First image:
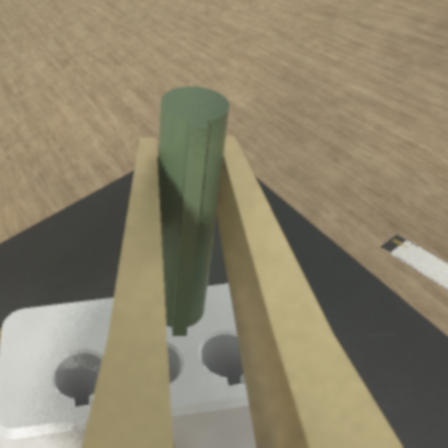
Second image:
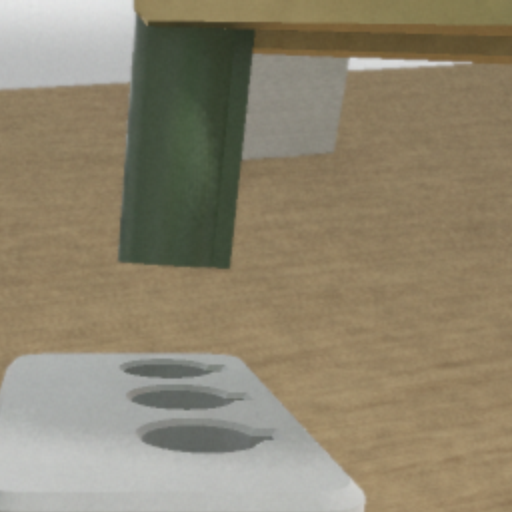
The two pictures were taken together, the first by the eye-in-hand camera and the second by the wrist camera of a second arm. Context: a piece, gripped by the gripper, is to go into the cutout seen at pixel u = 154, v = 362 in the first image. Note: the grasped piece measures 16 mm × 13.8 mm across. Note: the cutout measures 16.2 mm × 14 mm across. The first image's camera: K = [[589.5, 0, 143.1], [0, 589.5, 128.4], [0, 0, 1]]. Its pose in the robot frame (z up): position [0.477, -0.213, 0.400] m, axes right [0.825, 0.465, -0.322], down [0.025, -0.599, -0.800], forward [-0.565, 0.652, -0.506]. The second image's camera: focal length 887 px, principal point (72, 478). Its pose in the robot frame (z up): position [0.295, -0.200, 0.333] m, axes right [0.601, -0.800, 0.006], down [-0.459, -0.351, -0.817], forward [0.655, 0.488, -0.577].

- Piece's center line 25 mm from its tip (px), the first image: (183, 233)
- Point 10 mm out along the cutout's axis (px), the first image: (153, 336)
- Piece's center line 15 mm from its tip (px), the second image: (174, 153)
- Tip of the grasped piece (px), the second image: (165, 264)
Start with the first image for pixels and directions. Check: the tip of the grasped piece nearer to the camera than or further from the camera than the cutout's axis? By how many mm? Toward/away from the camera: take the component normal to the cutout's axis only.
Further, 2.9 mm
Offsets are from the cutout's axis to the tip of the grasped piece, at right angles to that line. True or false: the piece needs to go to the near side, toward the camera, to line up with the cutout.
True
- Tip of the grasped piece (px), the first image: (177, 306)
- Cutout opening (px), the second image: (180, 396)
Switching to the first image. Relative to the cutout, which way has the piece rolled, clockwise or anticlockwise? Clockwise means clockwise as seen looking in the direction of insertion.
Clockwise
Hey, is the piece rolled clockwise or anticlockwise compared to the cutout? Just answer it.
Clockwise
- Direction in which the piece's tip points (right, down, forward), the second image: [-0.06, 0.96, 0.26]
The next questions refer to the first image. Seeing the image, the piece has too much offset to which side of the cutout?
The right
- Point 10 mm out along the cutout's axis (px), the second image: (183, 326)
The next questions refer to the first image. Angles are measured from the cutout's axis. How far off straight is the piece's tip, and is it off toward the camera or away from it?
3°, away from the camera
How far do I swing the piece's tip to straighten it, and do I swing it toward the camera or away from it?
3°, toward the camera
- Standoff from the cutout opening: 17.7 mm
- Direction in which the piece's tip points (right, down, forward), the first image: [-0.03, 0.84, 0.54]
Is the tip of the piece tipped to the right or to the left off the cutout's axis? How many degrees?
Left, 4 deg
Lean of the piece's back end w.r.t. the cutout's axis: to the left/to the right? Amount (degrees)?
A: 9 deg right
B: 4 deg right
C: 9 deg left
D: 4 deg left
B
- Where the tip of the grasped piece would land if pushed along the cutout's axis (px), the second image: (161, 385)
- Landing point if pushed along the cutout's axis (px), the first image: (178, 353)
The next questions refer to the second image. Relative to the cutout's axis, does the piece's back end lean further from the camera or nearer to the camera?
Further
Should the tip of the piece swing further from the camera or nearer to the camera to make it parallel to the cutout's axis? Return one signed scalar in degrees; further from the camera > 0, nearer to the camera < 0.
4
